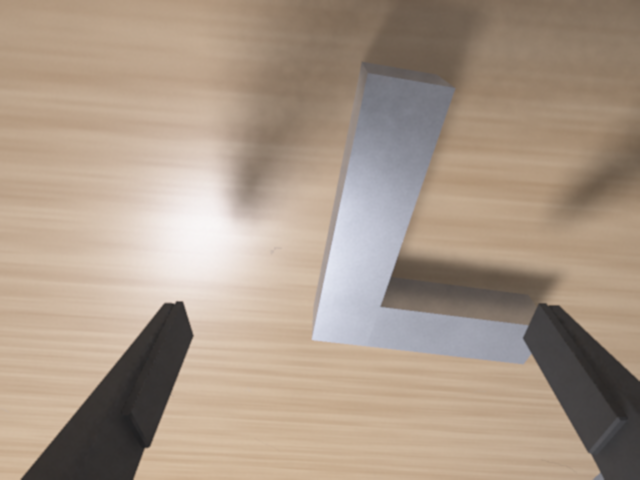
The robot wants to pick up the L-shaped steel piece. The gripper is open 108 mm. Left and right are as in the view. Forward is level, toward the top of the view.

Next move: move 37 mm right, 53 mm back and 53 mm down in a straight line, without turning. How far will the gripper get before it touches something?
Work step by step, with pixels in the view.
Path of the gripper's tip: (357, 319) to (415, 315)
Height above the table: 35 mm to -18 mm
After 27 mm, a finger hits the L-shaped steel piece at (524, 324).
Answer: About 27 mm
